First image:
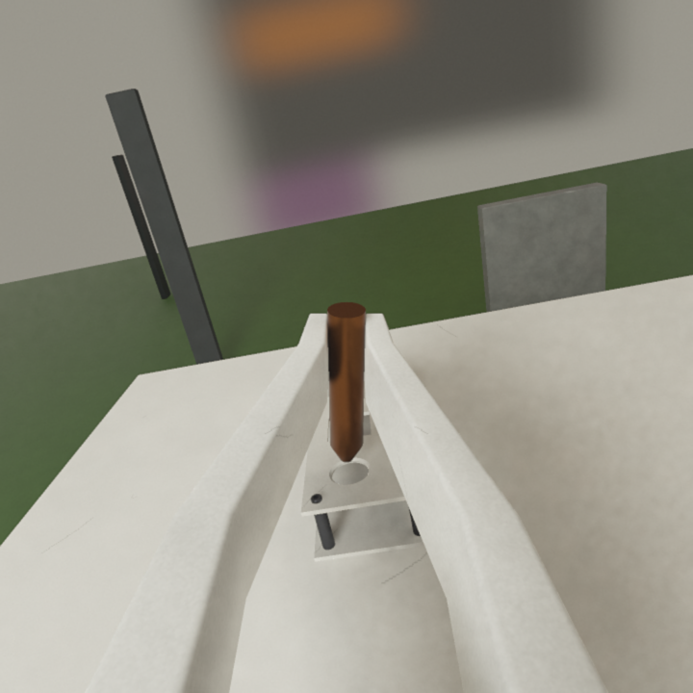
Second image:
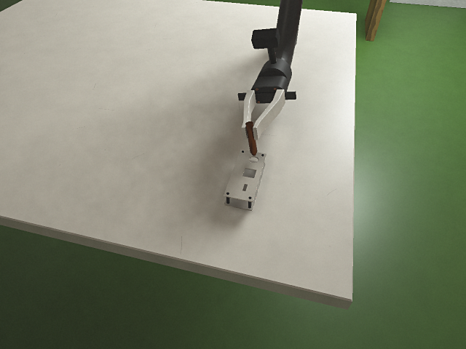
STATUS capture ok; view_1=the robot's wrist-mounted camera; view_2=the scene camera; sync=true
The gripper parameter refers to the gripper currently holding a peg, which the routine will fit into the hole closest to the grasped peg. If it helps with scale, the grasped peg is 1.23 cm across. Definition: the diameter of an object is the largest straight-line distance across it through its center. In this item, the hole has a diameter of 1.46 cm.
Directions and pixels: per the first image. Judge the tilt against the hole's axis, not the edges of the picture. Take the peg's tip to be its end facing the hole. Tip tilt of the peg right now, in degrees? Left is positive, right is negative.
+10°

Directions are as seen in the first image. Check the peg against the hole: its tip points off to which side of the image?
Left

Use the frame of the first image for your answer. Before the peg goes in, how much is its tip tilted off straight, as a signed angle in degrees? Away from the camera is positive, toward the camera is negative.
+7°

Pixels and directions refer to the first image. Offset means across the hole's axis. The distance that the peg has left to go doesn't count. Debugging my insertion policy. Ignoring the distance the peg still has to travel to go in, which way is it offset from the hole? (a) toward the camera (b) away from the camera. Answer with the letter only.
a

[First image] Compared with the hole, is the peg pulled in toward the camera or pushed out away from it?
Pulled in

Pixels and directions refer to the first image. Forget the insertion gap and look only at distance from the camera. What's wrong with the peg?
Too close to the camera.
